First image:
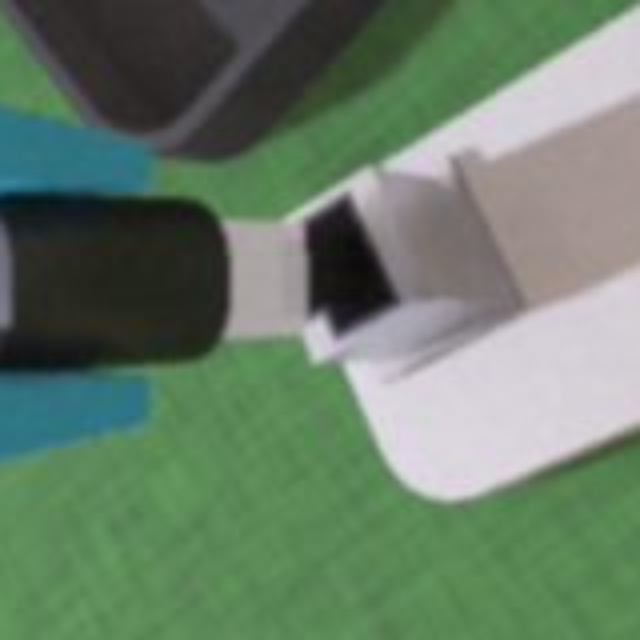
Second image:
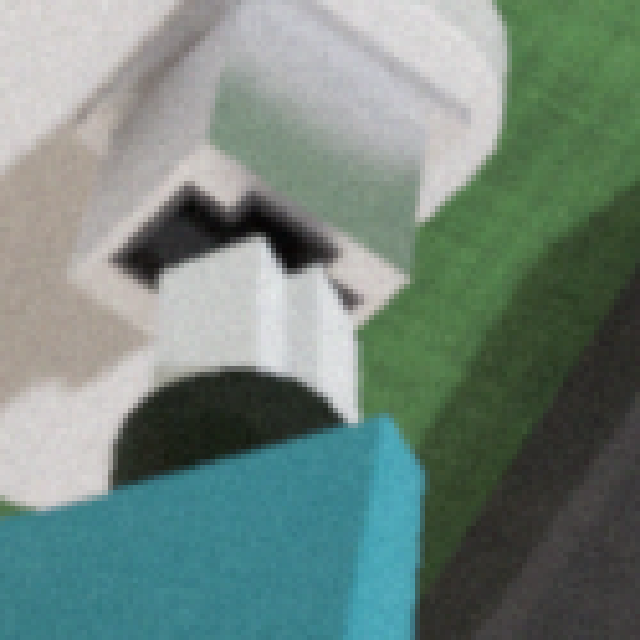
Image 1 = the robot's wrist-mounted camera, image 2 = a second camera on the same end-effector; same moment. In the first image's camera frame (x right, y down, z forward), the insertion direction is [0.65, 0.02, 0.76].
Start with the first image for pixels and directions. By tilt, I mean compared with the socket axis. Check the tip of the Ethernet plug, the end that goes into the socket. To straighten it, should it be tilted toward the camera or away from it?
Away from it
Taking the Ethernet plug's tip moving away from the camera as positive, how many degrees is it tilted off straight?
-8°
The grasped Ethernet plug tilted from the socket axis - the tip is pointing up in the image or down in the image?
up
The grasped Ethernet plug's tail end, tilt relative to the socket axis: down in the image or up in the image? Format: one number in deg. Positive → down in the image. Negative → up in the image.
3
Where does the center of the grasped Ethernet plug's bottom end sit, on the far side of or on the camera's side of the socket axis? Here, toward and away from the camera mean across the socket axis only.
far side
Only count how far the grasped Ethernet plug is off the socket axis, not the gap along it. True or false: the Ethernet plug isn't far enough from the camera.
False
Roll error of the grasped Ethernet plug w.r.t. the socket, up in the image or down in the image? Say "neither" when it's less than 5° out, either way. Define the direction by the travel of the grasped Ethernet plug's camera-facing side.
down
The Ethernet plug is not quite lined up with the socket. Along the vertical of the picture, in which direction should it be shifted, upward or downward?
Upward
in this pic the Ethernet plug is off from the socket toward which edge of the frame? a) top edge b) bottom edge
b
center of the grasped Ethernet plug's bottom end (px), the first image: [281, 278]
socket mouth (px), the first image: [342, 266]
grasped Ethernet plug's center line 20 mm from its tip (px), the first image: [147, 280]
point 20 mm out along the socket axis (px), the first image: [240, 260]
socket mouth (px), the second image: [235, 280]
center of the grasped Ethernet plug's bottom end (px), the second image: [253, 325]
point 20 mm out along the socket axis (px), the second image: [188, 497]
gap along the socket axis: 7.2 mm
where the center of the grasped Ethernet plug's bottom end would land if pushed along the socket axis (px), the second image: [268, 251]
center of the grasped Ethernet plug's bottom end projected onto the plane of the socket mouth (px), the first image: [316, 279]
